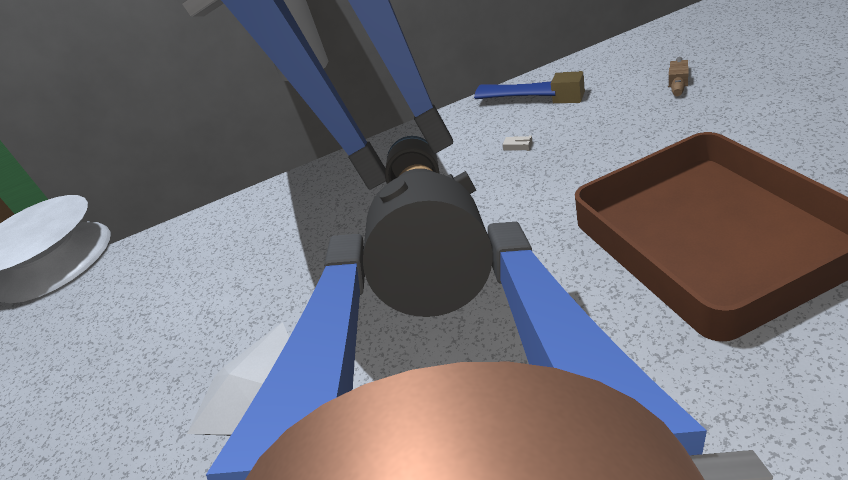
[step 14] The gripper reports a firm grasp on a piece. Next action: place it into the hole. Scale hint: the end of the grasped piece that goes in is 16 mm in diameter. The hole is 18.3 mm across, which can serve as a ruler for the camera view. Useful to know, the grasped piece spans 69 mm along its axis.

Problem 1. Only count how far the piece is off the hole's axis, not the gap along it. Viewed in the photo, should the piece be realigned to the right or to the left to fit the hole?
Left
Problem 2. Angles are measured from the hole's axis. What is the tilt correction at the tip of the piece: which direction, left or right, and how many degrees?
Right, 2°
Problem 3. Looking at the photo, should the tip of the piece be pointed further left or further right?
It should be pointed further right.
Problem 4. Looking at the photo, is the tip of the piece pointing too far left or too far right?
It's pointing too far left.
